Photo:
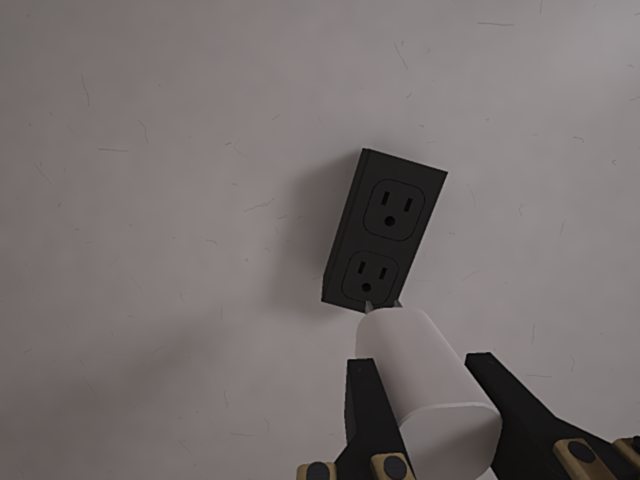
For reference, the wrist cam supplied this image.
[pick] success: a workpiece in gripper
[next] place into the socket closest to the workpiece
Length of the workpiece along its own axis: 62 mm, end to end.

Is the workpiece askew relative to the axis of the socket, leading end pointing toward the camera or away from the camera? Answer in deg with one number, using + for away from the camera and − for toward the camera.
-5

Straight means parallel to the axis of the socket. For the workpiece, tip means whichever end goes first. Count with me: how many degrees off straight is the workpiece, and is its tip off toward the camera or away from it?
5 degrees, toward the camera.

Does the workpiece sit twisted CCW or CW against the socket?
It sits twisted 15° CCW.

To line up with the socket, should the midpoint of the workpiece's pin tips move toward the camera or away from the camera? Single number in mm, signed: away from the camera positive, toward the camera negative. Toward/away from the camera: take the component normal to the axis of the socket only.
0.7

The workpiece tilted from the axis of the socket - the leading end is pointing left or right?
left

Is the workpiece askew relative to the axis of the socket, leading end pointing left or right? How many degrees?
7° left
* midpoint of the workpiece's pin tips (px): (380, 316)
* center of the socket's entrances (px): (369, 278)
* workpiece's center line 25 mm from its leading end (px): (399, 354)
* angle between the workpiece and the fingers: 0°
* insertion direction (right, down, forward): [0.04, -0.28, 0.96]
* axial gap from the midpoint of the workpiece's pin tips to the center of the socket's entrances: 43.4 mm
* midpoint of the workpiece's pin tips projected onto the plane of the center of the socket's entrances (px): (369, 277)
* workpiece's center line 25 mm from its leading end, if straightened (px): (390, 351)
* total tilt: 8°
